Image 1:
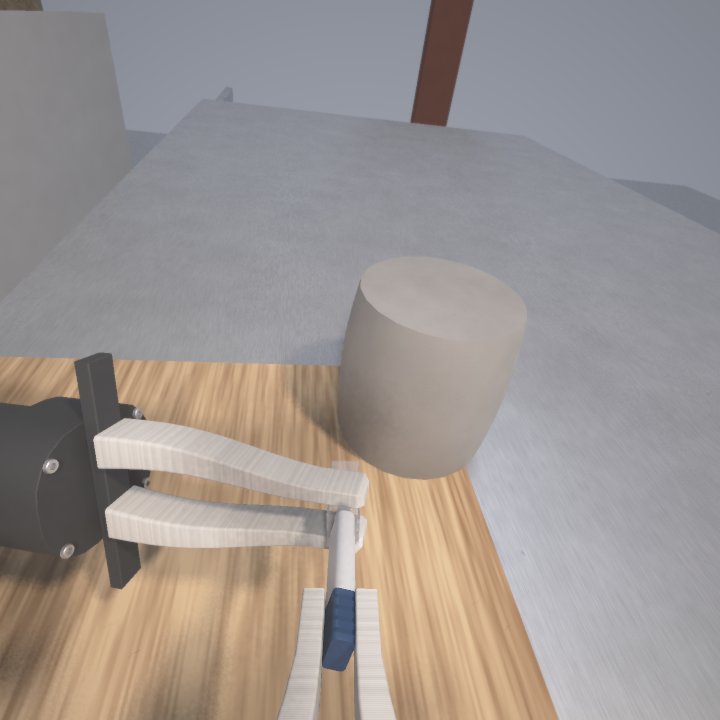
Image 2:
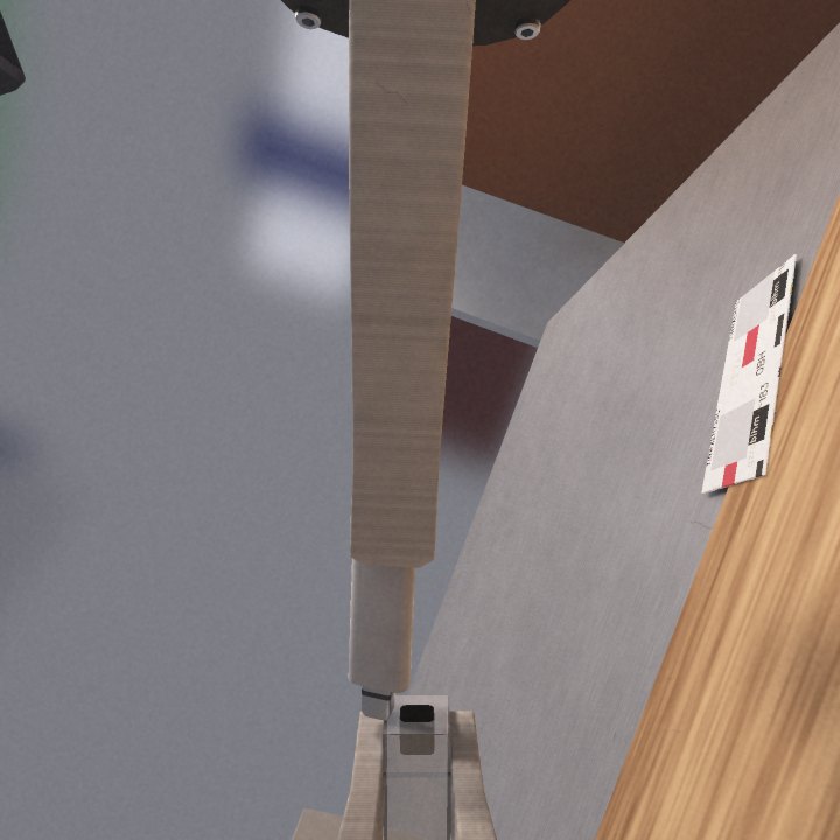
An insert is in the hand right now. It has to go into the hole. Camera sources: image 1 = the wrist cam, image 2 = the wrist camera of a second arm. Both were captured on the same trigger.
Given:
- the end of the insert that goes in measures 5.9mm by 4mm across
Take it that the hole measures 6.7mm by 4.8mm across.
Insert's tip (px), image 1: (342, 511)
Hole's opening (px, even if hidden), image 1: (342, 531)
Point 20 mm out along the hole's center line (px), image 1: (341, 577)
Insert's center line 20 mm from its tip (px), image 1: (341, 559)
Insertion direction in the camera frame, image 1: [-0.01, -0.29, 0.96]
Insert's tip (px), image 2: (377, 712)
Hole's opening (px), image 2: (417, 713)
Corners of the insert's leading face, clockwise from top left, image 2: (369, 704), (392, 710), (386, 721), (363, 715)
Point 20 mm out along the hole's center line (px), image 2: (417, 616)
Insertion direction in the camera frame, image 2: [0.00, 0.99, 0.12]
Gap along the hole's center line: 0.3 mm
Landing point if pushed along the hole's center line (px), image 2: (377, 714)
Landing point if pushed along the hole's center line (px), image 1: (342, 511)
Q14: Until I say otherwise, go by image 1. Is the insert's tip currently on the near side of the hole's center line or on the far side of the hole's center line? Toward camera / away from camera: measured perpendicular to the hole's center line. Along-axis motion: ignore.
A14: Near side
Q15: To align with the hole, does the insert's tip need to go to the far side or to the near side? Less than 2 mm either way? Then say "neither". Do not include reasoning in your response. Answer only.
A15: Far side
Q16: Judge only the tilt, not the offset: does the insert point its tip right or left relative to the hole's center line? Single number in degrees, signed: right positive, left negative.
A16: -0.5
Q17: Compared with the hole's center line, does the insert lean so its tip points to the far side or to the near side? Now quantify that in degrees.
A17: 2.6° to the near side
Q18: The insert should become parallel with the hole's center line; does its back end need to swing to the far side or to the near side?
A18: Near side
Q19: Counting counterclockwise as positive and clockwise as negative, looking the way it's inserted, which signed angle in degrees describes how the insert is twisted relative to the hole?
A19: -15.3°
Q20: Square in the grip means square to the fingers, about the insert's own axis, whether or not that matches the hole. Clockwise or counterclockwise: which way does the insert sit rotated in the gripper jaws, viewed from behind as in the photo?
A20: Clockwise
